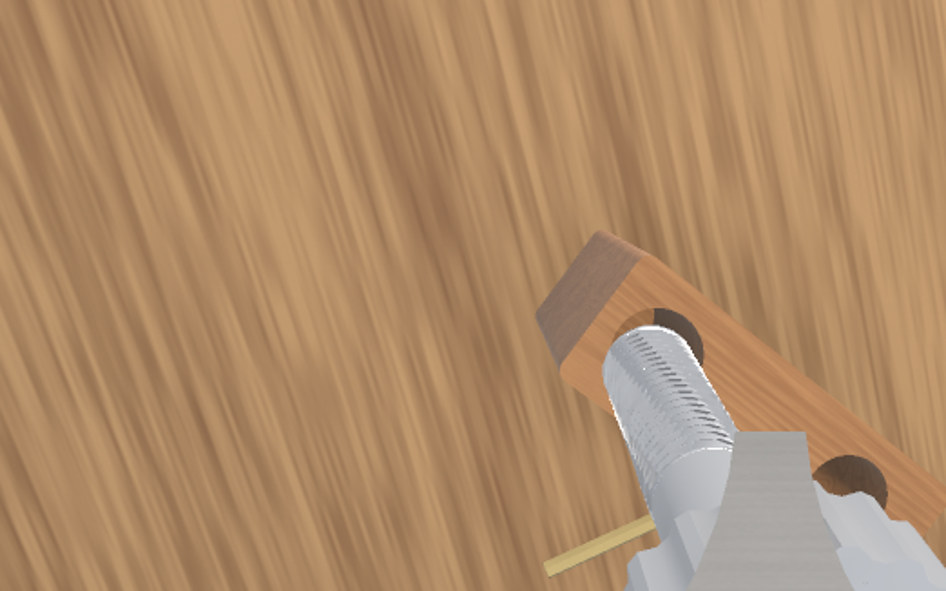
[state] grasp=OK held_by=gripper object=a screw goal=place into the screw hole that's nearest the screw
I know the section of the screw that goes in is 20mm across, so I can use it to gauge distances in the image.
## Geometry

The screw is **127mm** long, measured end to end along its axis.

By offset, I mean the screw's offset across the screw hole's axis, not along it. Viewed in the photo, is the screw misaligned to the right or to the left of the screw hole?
Left
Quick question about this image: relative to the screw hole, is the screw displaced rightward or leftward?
It's displaced leftward.
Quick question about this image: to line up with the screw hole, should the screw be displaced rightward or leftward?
It should be displaced rightward.
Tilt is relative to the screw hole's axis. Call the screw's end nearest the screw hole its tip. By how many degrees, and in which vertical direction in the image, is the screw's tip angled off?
10.0° up
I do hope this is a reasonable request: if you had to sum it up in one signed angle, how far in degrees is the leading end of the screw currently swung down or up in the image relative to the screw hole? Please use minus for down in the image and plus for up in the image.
+10.0°
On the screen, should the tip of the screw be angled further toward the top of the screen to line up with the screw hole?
No
